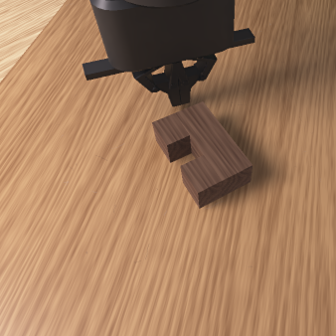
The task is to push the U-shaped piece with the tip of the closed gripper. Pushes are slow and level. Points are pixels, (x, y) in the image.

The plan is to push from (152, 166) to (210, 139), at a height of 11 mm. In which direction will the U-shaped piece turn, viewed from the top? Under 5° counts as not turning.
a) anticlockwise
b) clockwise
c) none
b
